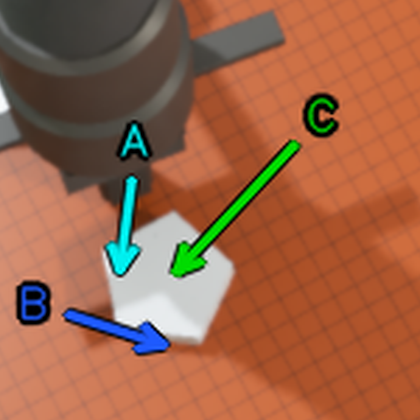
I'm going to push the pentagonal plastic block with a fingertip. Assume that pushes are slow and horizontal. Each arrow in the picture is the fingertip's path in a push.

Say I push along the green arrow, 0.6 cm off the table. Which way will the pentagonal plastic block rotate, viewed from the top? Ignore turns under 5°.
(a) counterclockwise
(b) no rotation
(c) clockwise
b
